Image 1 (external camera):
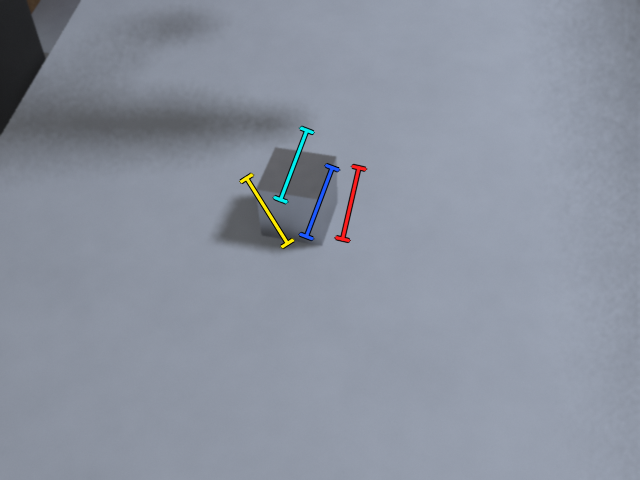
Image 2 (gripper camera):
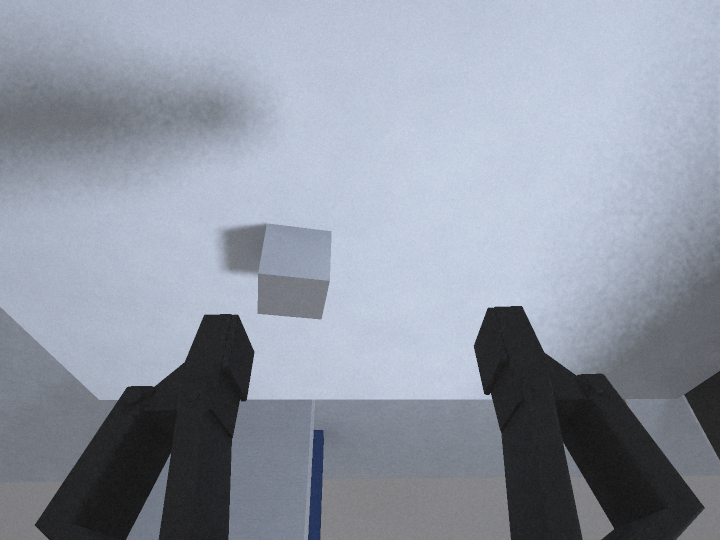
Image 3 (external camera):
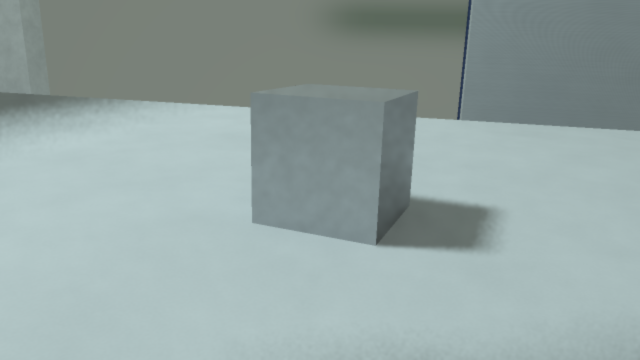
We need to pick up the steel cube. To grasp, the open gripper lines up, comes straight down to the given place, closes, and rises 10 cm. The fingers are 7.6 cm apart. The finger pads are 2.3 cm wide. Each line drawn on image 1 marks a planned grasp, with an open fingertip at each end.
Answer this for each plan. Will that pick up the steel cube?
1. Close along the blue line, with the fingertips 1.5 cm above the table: Yes.
